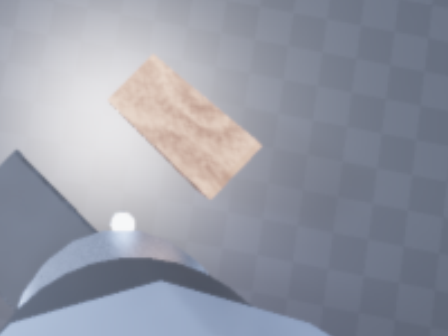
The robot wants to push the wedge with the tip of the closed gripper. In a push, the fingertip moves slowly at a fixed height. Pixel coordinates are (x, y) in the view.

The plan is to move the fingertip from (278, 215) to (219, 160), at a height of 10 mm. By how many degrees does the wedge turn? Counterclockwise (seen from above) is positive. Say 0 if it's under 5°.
0
